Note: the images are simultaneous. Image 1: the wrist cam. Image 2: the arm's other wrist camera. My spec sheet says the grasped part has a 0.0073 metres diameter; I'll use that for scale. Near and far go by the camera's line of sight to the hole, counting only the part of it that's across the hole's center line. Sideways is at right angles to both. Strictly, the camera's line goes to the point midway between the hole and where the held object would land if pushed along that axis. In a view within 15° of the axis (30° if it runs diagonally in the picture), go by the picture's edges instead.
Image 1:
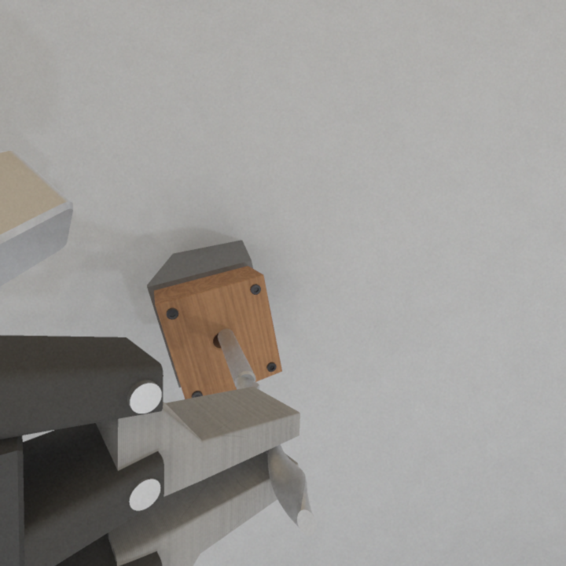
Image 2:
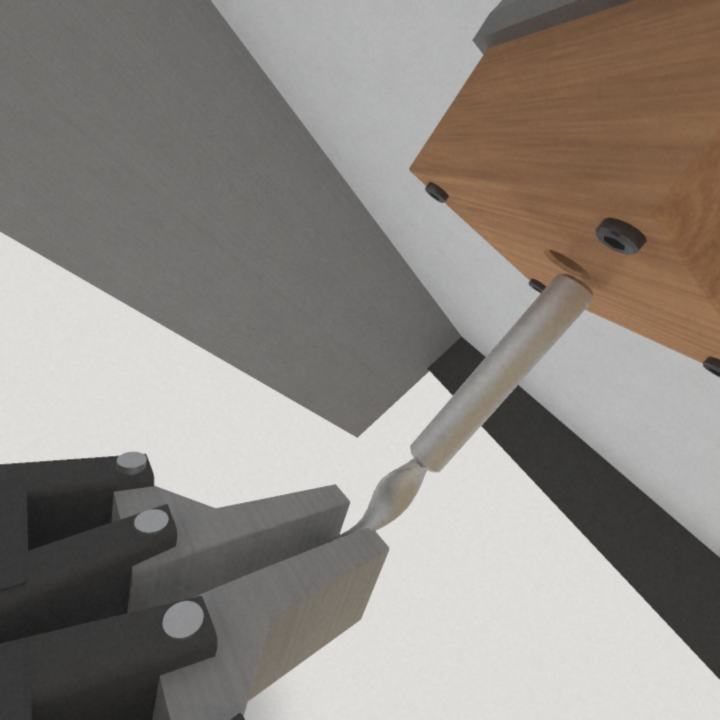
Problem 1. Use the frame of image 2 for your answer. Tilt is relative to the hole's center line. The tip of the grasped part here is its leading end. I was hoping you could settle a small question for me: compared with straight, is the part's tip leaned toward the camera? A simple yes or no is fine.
No
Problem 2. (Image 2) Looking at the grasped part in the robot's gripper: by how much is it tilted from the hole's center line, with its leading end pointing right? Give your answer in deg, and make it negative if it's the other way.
2
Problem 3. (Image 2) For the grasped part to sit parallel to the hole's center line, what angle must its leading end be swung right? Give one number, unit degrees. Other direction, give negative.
-2
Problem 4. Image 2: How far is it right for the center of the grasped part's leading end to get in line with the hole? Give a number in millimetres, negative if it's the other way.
-3.5
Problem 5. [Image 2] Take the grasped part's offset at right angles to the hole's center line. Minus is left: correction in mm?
-3.5 mm
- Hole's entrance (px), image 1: (221, 341)
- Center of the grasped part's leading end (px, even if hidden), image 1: (225, 335)
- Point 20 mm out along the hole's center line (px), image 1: (232, 360)
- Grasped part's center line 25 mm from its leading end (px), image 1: (236, 360)
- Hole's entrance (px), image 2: (566, 264)
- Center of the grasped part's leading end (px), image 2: (577, 284)
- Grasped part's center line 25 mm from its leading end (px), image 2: (480, 395)
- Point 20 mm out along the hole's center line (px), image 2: (491, 356)
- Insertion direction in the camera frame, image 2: [0.56, -0.79, -0.23]
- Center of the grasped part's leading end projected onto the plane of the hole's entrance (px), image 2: (584, 275)
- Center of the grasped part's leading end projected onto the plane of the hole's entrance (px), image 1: (224, 334)
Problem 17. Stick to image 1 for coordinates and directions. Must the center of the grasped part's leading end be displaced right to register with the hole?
No
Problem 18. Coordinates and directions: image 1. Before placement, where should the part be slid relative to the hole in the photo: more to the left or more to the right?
It should be slid more to the left.
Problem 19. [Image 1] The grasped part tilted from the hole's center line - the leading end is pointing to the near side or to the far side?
Far side
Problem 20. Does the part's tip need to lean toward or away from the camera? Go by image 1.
It needs to lean toward the camera.
